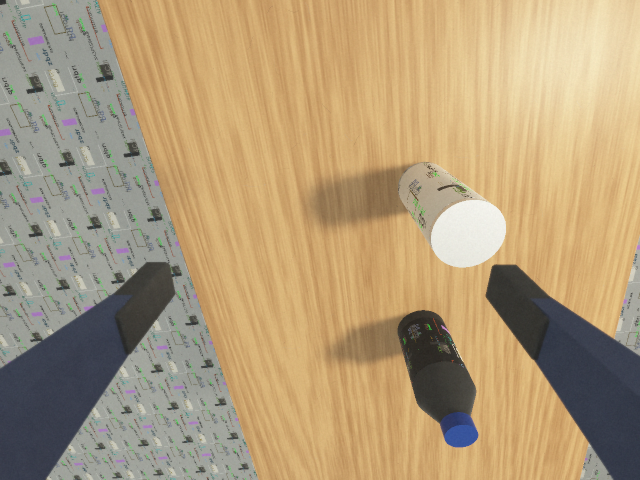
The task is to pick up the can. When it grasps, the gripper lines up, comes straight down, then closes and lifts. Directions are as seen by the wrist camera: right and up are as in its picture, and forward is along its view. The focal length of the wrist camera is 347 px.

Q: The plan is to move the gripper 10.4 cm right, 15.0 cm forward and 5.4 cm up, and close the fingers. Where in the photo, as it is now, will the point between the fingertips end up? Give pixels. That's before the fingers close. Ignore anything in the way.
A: (458, 188)

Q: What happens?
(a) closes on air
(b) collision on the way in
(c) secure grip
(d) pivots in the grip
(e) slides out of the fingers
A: e
